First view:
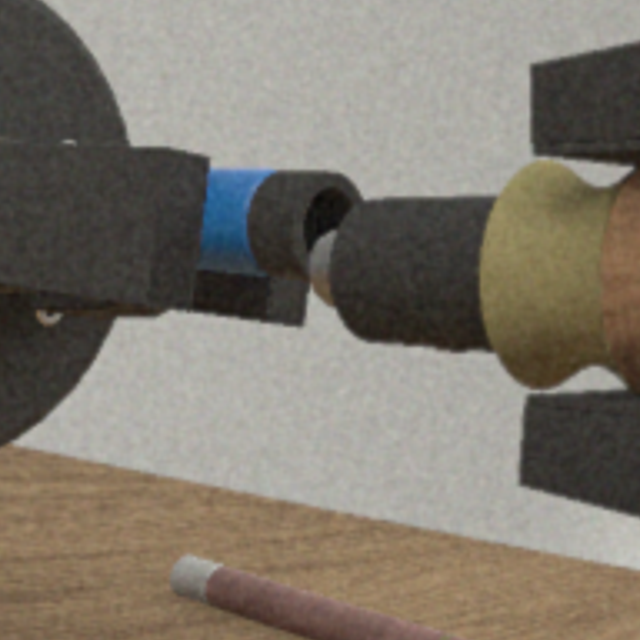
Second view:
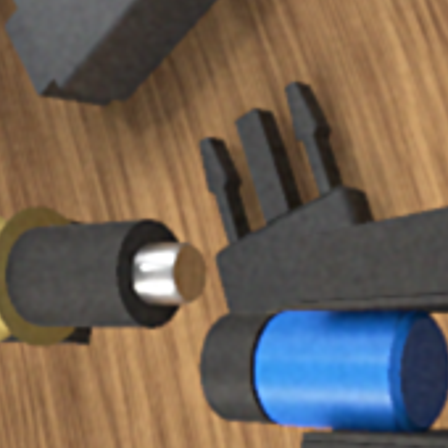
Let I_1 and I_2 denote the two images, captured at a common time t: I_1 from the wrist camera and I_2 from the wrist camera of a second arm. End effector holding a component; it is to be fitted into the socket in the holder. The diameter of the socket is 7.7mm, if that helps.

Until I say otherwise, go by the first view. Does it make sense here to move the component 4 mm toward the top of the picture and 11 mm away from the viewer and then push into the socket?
Not yet. Swing the component's rear end 3° toward the bottom of the picture, pivoting on its leading end. Then make that move, and slide it straight in.
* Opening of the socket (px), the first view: [330, 227]
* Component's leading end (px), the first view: [332, 269]
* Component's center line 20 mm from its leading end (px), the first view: [501, 274]
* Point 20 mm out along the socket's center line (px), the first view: [483, 238]
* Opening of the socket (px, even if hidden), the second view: [234, 366]
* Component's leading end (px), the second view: [190, 273]
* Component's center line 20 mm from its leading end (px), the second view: [68, 275]
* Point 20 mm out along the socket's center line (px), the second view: [105, 363]
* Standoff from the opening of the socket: 11 mm
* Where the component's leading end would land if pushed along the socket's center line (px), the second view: [261, 269]
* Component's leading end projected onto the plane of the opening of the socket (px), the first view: [254, 261]
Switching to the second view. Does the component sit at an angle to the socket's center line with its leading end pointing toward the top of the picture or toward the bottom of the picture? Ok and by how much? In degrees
1° down
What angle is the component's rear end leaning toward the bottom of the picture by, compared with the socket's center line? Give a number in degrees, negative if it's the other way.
-1
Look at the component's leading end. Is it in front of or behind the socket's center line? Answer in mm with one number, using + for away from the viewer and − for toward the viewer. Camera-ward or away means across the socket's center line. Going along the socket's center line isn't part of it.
5
